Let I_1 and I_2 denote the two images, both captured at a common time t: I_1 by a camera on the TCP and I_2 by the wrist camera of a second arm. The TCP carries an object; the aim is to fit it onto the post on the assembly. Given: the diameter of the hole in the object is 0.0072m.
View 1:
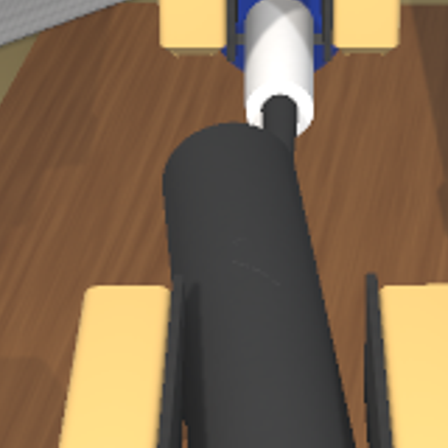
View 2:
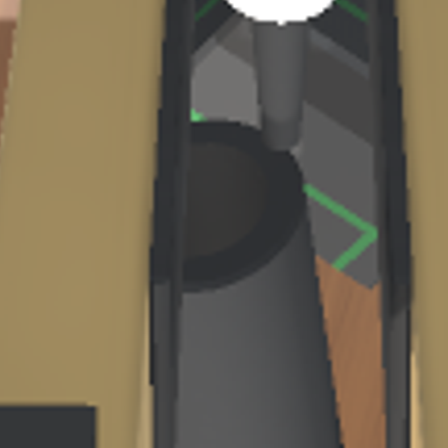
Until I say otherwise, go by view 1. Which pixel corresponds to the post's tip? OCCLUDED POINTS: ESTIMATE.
(280, 175)
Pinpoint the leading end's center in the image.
(228, 176)
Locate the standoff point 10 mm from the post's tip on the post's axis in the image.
(280, 250)
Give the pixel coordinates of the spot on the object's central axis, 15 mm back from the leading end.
(247, 298)
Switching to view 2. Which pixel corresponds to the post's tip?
(280, 136)
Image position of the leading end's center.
(198, 198)
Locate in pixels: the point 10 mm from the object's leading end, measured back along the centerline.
(222, 346)
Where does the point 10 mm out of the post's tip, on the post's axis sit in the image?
(280, 289)
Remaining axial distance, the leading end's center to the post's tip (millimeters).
2.5 mm
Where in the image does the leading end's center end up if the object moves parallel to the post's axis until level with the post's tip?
(197, 159)
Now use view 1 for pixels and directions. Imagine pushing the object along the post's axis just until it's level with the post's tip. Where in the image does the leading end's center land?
(229, 159)
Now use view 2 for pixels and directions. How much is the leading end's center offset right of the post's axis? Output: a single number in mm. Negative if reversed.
-4.3
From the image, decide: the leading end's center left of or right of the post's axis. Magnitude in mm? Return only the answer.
4.3 mm left
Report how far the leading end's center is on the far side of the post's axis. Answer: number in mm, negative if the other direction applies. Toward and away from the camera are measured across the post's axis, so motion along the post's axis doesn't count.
-1.5
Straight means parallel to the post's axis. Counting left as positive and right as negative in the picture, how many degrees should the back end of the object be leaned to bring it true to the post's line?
7°
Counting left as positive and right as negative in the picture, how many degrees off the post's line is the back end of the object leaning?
-7°
